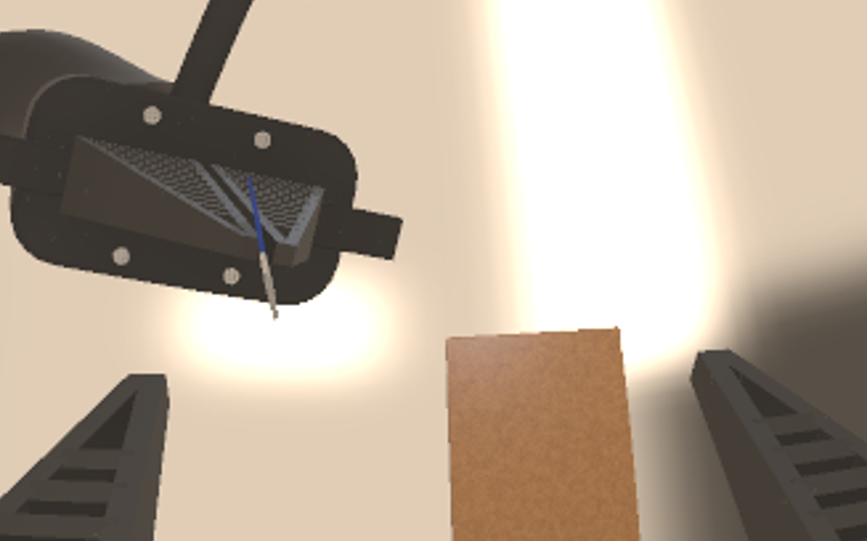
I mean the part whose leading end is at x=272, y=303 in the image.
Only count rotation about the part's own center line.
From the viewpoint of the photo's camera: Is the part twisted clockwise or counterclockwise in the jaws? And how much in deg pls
counterclockwise, 30 degrees
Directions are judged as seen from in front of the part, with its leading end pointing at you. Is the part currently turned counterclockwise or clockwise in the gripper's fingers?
counterclockwise
